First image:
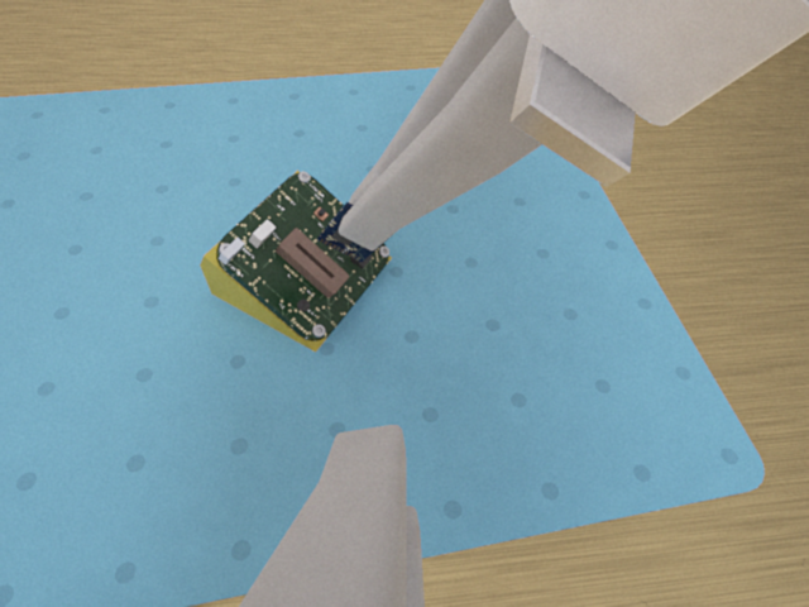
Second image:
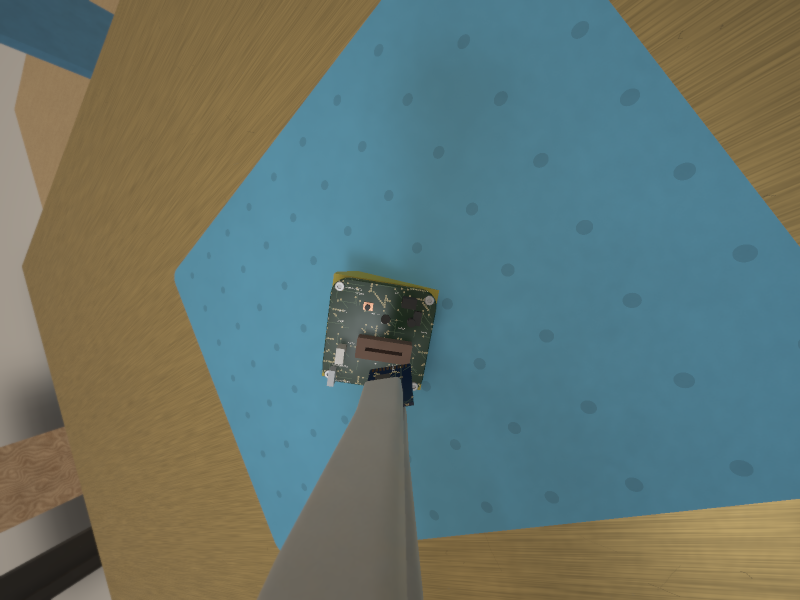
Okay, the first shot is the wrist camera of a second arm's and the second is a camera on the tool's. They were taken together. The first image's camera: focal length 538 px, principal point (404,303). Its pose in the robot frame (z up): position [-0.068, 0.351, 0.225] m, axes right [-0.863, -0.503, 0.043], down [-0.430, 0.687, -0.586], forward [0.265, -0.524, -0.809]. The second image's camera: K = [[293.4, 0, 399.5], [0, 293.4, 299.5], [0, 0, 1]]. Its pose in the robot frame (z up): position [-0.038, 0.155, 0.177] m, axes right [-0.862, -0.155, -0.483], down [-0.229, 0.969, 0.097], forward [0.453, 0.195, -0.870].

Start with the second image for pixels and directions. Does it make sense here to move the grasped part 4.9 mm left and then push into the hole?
Not yet. Swing the grasped part's back end 2.4° toward the camera, pivoting on its leading end. Roll it 18.5° clockwise, as seen from its back end. Then make that move, and guide it straight in.
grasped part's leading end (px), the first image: (339,250)
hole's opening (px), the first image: (315,260)
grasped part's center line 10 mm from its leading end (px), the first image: (347,242)
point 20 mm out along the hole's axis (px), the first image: (329,244)
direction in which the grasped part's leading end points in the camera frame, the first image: [-0.44, 0.27, 0.86]
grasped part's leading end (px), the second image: (390,367)
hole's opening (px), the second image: (383,351)
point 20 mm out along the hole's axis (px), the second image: (381,365)
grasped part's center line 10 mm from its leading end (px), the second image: (389,376)
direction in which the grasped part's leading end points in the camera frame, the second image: [0.00, -0.24, 0.97]
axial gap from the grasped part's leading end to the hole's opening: 22.0 mm
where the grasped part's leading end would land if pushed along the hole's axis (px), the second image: (391,352)
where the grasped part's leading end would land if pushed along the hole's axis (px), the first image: (323,267)
